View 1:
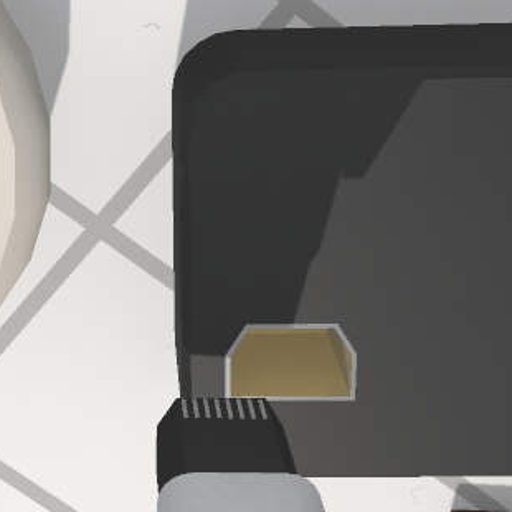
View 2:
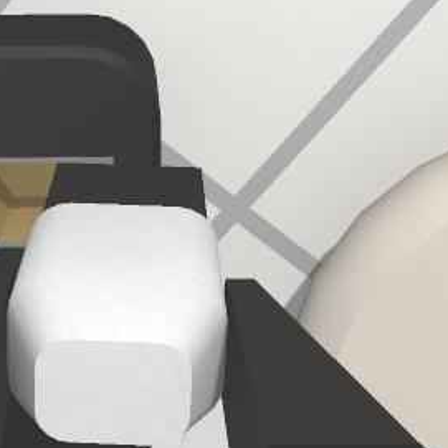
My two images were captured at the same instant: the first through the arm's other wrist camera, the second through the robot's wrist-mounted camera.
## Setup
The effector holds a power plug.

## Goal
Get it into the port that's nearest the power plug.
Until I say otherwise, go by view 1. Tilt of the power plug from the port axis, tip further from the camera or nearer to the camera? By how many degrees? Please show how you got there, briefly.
If it were straight, the power plug would be seen about 39° from end-on
It's seen about 39° from end-on
Its tail end leans 39 - 39 = 0°
Final answer: 0°
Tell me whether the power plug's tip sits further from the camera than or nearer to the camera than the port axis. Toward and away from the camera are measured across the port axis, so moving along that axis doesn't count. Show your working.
View 1: tip at (219, 431), port at (290, 362)
View 2: tip at (128, 206), port at (43, 202)
Let g be the gap along the axis, d the offset away from view 1's camera, and s the offset to the right in view 1
s ≈ -10.9 mm
In view 1 it looks 5.9 mm out along the axis: 0.59 g + 0.8 d + 0.05 s = 5.9
In view 2 it looks -1.6 mm out along the axis: 0.4 g - 0.83 d + 0.39 s = -1.6
Solving: g = 9.2 mm, d = 1.3 mm
Final answer: further
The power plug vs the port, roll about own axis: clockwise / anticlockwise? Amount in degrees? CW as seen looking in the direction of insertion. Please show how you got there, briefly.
Across its tip, its midline runs from (156, 431) to (282, 432)
Matched to the port, that would run from (156, 433) to (282, 430)
So it's rolled about 2° clockwise
Final answer: 2° clockwise
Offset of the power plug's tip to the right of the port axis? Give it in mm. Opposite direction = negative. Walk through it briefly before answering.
Tip at (219, 431), port at (290, 362)
Gap along the axis ≈ 9.3 mm
Pushed straight in, it lands at (212, 384)
Its miss has a component of 81.3 px to the left
Scale that way ≈ 7.44 px/mm
Offset = 81.3 / 7.44 = 10.9 mm
Final answer: -10.9
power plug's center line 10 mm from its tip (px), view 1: (231, 490)
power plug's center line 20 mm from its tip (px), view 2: (120, 295)
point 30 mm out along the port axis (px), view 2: (13, 331)
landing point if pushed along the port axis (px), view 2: (128, 176)
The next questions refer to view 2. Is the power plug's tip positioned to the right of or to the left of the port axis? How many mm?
9.9 mm right
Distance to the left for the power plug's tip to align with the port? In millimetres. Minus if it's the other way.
9.9
